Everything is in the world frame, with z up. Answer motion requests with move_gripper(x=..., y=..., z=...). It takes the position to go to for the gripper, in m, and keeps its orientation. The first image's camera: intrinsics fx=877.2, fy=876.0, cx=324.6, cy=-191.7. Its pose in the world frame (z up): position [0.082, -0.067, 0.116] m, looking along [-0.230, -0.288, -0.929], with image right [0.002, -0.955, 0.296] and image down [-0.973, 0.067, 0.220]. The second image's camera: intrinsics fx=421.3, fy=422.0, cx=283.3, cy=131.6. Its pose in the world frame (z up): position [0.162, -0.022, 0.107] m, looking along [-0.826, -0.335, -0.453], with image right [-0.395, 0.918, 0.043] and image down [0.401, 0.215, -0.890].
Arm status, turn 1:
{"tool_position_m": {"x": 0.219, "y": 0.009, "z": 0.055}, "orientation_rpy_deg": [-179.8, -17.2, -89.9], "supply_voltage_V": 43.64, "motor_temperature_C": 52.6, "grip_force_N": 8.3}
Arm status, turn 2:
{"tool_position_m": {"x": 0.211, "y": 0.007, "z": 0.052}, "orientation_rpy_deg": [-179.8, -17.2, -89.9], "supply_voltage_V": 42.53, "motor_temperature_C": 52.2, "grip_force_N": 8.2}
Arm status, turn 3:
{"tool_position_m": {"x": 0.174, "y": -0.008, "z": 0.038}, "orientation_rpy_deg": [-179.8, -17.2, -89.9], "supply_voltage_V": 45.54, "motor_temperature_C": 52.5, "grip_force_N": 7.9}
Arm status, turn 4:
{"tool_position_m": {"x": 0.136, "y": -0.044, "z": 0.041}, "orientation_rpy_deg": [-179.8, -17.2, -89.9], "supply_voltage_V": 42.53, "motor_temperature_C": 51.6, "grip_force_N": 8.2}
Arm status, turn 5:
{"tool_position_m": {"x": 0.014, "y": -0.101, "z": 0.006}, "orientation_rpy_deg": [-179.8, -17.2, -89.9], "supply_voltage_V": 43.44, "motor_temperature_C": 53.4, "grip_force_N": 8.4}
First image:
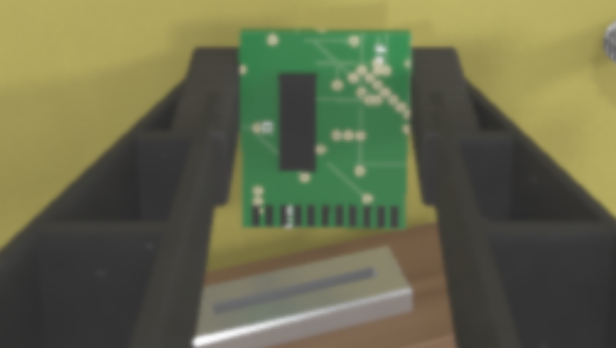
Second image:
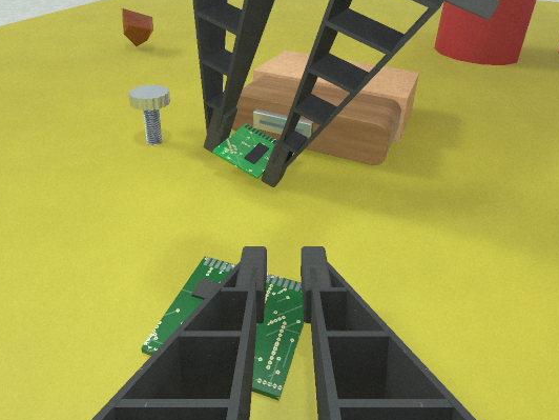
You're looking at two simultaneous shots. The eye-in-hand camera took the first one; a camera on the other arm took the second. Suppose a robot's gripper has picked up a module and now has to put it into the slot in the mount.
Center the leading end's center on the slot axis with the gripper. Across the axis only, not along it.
move_gripper(x=0.014, y=-0.096, z=0.009)
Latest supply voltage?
43.44 V
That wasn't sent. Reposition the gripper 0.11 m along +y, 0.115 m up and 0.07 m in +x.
move_gripper(x=0.084, y=0.009, z=0.121)
